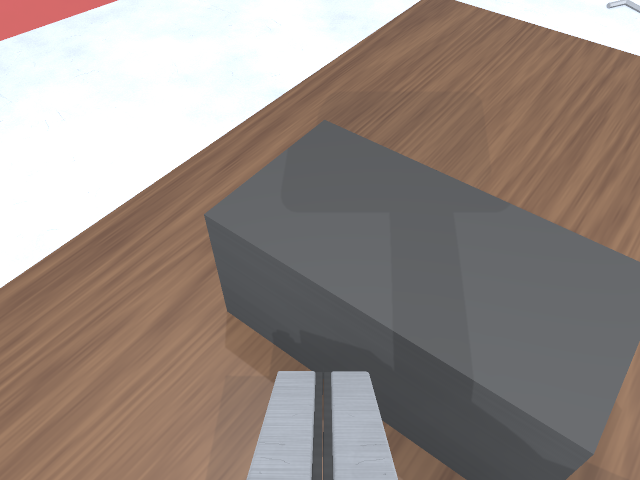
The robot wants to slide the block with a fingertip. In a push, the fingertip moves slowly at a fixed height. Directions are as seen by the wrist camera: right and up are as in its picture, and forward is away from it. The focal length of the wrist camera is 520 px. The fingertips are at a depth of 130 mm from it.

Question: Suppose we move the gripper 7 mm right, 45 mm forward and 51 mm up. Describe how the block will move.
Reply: It slides, and turns clockwise by about 35° (seen from above).

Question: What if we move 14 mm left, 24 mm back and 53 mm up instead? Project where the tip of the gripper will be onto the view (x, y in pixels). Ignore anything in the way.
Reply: (253, 192)

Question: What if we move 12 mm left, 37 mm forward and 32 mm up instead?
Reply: (284, 275)

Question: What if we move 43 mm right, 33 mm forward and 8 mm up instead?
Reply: (460, 352)
